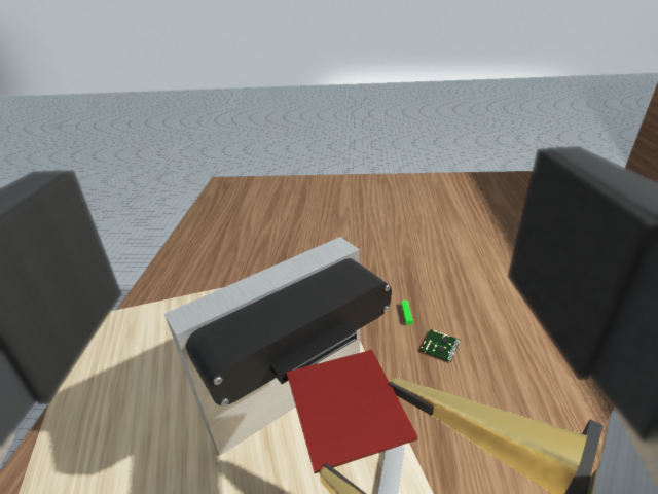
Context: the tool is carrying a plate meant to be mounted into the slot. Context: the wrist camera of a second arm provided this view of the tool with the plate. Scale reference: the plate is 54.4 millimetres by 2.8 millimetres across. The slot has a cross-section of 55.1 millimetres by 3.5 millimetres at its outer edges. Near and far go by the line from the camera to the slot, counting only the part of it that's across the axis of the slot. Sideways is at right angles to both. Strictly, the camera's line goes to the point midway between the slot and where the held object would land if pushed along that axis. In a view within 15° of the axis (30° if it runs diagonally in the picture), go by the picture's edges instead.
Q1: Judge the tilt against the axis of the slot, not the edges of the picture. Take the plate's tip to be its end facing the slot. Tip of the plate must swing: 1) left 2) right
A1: 1
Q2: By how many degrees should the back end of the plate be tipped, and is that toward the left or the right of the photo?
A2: 17°, toward the right.
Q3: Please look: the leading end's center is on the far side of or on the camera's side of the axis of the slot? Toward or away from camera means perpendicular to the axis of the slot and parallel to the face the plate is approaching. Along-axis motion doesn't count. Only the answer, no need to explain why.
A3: camera's side
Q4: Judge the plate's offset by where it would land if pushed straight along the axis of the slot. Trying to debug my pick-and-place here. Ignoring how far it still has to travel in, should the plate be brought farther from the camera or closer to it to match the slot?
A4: Farther
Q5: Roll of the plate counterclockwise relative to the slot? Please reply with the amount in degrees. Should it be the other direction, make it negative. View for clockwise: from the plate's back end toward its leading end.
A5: -1
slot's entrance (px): (321, 357)
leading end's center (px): (330, 361)
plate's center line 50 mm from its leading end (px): (359, 434)
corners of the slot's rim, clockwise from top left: (283, 378), (355, 335), (355, 339), (284, 381)
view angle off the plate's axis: 51°
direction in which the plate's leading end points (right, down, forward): [-0.30, -0.52, 0.80]
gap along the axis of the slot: 9.7 mm
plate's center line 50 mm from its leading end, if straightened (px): (386, 421)
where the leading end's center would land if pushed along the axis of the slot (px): (321, 352)
